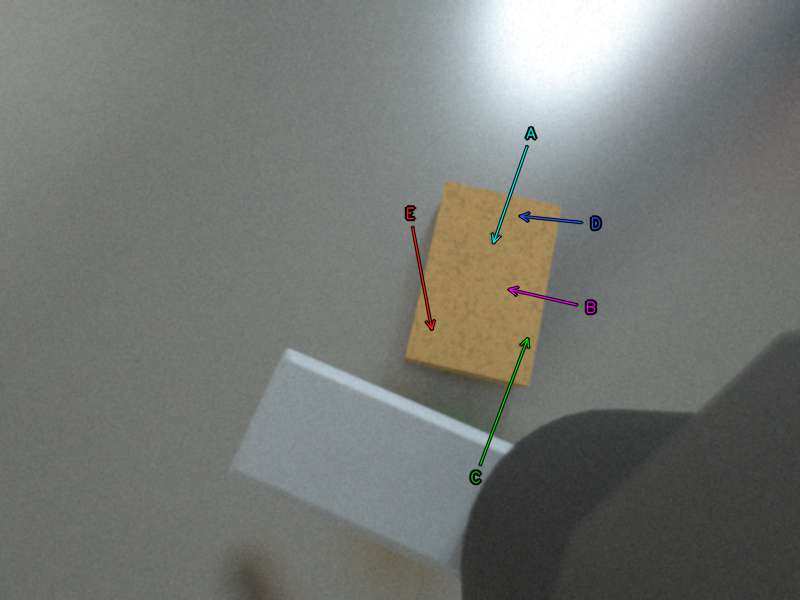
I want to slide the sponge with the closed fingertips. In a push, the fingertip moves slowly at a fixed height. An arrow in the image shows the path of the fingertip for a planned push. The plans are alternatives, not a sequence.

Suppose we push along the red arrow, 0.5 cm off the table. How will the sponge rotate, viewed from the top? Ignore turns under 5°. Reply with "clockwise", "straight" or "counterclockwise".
counterclockwise

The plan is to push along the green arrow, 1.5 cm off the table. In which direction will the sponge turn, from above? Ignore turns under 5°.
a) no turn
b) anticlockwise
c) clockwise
b
